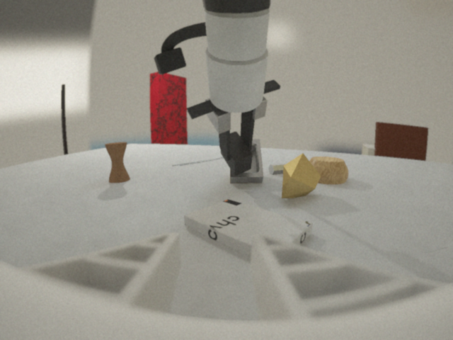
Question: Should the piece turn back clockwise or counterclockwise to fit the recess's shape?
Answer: clockwise
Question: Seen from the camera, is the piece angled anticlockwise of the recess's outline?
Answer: Yes
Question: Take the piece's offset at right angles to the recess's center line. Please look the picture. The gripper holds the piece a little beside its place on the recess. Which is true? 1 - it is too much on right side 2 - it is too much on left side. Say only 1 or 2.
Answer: 2
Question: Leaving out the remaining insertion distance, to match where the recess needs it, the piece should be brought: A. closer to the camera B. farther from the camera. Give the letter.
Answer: B
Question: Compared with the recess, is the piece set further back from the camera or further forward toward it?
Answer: Further forward
